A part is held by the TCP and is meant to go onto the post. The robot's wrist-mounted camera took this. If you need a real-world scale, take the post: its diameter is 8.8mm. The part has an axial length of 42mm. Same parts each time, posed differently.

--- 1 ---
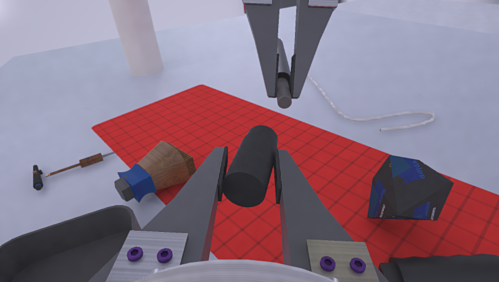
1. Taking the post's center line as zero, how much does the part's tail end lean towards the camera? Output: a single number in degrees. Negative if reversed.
3
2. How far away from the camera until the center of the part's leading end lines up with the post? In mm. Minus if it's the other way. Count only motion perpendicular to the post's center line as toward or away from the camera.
-5
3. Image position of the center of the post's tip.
[284, 102]

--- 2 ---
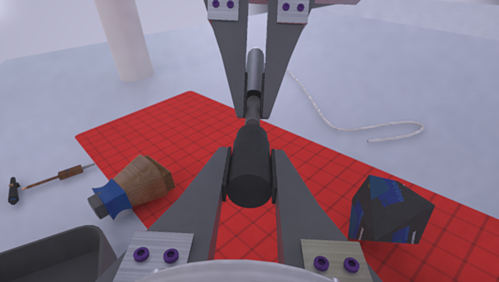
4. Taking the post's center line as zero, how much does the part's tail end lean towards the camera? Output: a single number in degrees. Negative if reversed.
0
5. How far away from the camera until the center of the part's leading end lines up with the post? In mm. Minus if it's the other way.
0
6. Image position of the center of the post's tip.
[252, 124]

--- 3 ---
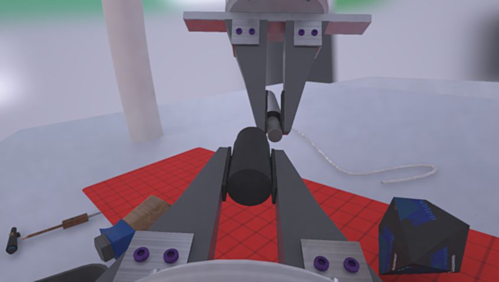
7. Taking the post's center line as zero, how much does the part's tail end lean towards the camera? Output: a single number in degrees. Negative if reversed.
-10
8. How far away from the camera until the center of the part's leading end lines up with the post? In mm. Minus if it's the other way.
3
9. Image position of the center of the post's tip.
[275, 135]

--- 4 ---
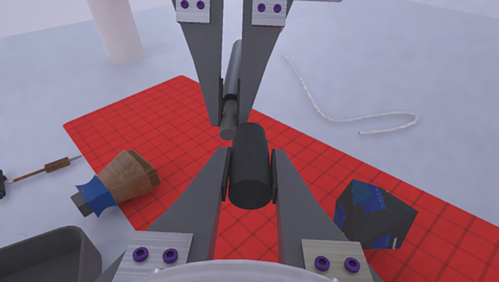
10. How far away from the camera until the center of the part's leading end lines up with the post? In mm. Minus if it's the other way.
4
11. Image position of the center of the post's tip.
[226, 134]
